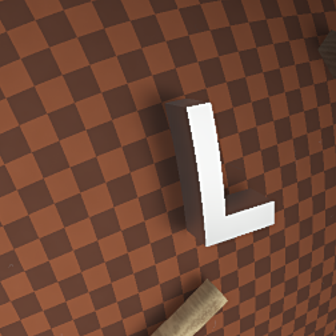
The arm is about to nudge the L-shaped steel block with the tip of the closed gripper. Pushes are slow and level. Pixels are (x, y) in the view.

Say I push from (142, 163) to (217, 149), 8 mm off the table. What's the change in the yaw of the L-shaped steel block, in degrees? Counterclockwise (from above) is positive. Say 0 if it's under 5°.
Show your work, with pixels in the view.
In the view, it goes mostly right.
The center of mass is at (213, 186). Projected to the push's height, it's at (208, 183).
The push's line passes above the center of mass.
Pushing right, above the center of mass, turns it clockwise.
Answer: -45
